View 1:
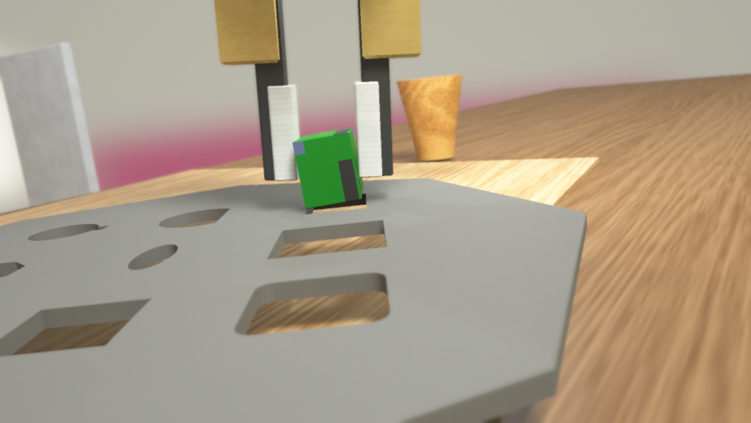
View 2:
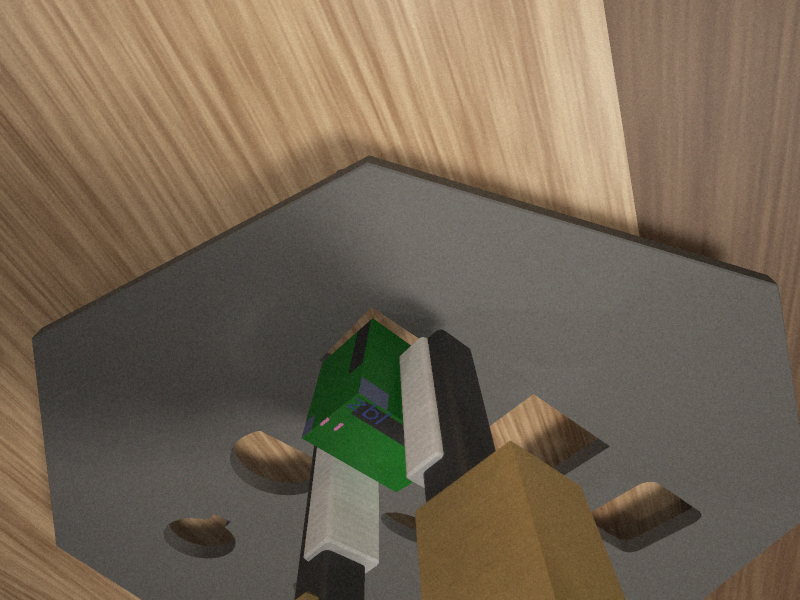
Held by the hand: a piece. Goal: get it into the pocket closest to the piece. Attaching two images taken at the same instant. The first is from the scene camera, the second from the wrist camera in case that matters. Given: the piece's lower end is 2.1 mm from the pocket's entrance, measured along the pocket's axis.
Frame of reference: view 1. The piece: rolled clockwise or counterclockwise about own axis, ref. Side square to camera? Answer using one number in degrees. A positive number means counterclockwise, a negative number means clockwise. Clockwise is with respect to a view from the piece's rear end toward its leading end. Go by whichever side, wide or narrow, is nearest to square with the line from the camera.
-6
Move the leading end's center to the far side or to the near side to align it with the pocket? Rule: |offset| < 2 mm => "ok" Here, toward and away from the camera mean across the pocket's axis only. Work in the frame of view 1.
ok
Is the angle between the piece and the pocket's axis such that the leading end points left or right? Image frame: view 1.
Right
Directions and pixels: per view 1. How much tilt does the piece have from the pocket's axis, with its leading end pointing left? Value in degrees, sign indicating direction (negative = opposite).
-4
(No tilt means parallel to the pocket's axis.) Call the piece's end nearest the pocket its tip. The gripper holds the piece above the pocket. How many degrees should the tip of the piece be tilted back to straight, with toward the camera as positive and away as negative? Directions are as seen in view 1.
-2°
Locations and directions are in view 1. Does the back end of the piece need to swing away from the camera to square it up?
No
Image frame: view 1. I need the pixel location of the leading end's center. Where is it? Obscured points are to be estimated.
(336,197)
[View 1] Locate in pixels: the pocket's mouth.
(337,203)
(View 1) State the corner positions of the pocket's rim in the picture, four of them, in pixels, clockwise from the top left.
(312,199), (366,193), (366,208), (305,214)
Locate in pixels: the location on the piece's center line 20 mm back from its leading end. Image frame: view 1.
(326,145)
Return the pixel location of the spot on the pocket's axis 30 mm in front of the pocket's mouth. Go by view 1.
(328,123)
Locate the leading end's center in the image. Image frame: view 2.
(389,369)
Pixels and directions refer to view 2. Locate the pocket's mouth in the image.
(390,363)
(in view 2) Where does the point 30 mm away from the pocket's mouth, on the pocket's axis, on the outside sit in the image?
(386,459)
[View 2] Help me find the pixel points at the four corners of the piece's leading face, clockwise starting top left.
(322,361), (372,317), (456,376), (403,413)
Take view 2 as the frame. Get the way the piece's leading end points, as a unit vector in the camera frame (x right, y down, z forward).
[0.08, -0.60, 0.80]
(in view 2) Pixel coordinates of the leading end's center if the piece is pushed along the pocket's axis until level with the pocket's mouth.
(389,363)
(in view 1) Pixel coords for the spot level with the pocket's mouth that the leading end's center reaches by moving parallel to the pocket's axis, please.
(337,203)
